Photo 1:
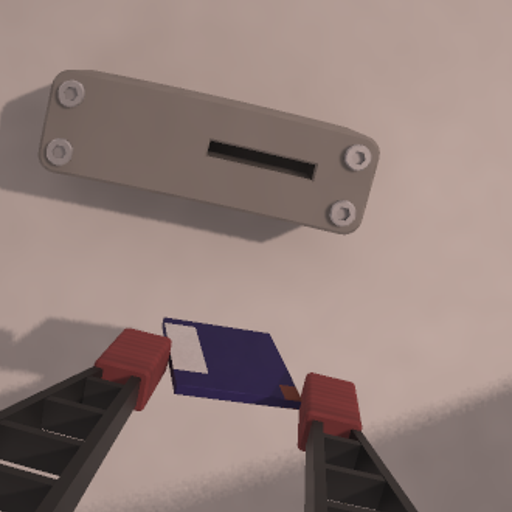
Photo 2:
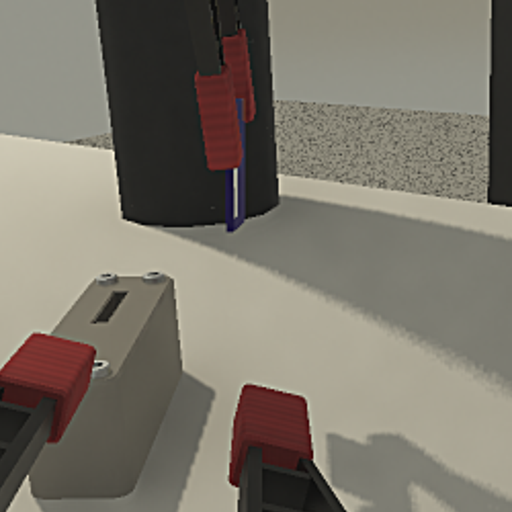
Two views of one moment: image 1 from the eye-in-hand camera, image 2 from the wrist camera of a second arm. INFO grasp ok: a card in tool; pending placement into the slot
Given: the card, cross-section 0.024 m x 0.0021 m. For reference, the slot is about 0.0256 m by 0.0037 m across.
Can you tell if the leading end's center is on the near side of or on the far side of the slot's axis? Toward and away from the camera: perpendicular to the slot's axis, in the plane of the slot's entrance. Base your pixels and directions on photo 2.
near side
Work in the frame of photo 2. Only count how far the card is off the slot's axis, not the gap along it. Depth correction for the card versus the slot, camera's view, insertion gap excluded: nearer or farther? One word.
farther
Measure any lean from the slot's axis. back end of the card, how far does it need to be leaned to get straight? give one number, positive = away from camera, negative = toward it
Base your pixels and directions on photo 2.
-7°
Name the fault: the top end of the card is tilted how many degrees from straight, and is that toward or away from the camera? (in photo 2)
7 degrees away from the camera
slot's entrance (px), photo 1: (261, 160)
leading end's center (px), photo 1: (216, 329)
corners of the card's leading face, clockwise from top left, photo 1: (163, 316), (269, 333), (267, 341), (161, 325)
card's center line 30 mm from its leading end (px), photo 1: (237, 392)
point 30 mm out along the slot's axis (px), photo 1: (270, 176)
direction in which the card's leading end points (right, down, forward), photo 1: [-0.25, -0.41, 0.88]
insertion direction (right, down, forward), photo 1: [-0.12, -0.35, 0.93]
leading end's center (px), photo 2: (235, 226)
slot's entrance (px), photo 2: (110, 306)
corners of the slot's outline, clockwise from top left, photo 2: (114, 291), (127, 290), (106, 322), (92, 322)
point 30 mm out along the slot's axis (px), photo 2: (96, 196)
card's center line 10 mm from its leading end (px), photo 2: (235, 187)
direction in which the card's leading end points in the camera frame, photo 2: [0.00, 0.97, 0.24]
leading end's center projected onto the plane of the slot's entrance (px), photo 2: (241, 305)
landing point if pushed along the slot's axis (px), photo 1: (215, 301)
